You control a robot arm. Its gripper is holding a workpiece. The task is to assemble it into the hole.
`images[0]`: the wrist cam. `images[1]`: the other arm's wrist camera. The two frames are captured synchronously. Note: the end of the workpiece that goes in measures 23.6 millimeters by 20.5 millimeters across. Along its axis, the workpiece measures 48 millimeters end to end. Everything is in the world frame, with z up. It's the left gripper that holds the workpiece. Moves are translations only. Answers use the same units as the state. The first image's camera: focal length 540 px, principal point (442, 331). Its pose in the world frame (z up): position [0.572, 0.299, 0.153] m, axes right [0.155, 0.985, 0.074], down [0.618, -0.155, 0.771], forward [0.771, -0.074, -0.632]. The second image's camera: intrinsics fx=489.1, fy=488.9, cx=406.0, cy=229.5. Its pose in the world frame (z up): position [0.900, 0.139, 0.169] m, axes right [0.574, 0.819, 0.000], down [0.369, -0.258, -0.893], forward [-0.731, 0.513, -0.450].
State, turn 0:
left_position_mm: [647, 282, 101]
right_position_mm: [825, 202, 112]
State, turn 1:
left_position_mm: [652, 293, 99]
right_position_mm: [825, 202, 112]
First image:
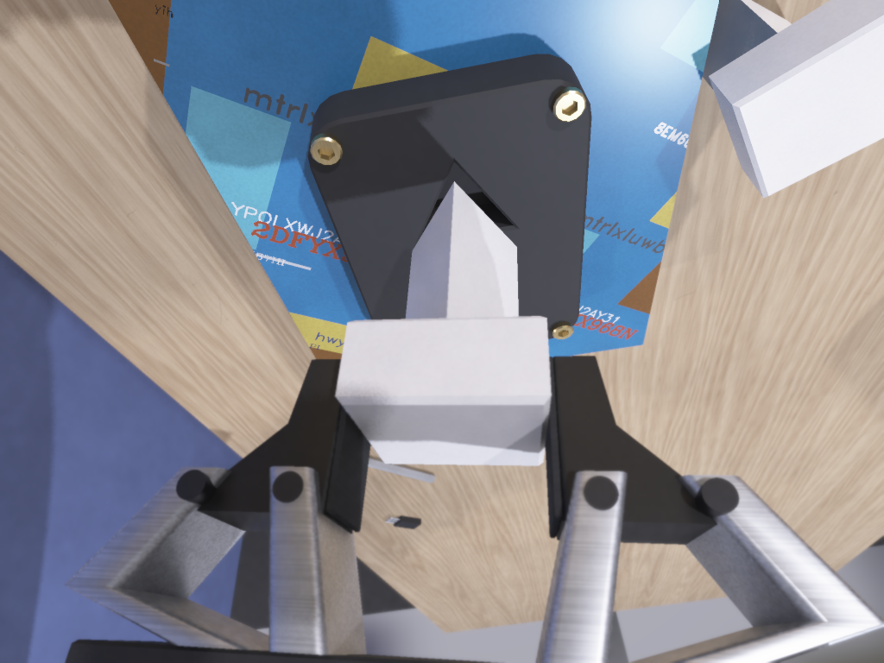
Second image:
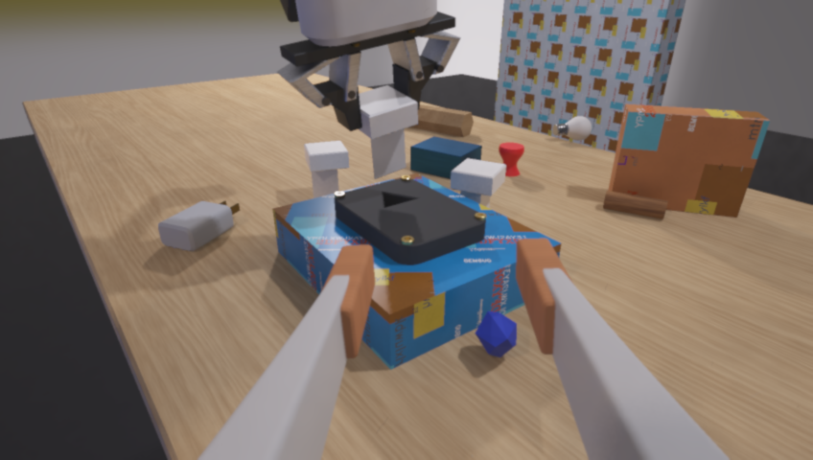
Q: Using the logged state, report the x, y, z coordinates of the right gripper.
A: [825, 202, 112]
